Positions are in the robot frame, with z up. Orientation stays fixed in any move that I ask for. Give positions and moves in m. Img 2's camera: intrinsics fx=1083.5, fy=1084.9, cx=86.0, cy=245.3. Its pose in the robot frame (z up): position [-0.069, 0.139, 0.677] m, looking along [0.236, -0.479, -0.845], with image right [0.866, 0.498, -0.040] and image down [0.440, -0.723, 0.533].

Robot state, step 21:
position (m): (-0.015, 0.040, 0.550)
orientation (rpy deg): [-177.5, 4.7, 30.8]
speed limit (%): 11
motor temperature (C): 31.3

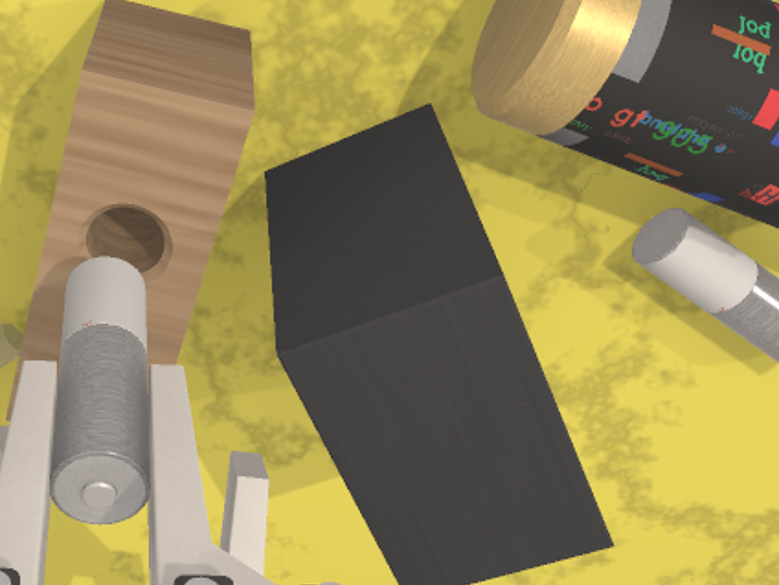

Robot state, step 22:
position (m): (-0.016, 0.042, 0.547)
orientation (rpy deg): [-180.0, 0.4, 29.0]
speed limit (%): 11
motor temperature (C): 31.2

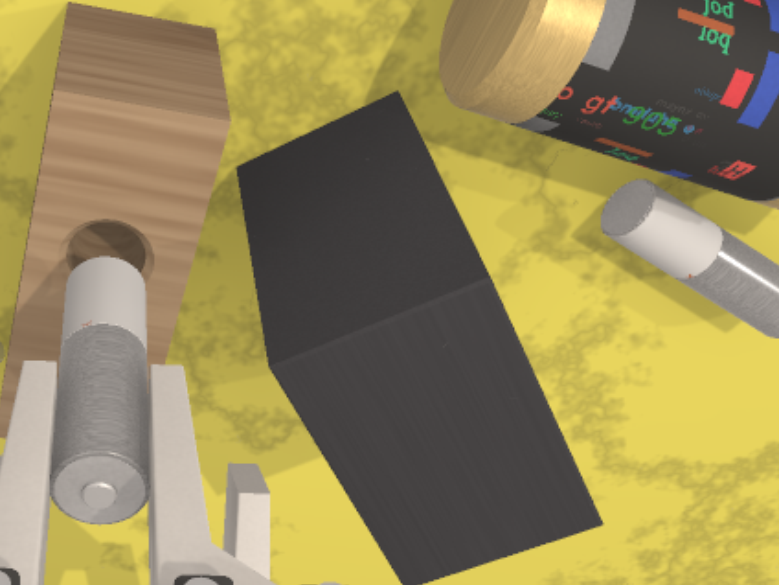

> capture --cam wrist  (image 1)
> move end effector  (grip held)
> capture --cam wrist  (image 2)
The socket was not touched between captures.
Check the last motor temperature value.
31.2 C
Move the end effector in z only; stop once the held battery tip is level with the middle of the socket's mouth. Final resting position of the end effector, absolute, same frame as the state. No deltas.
(-0.016, 0.042, 0.538)
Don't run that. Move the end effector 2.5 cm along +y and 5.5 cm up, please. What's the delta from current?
(0.000, 0.025, 0.055)
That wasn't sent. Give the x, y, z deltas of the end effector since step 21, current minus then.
(-0.001, 0.002, -0.003)
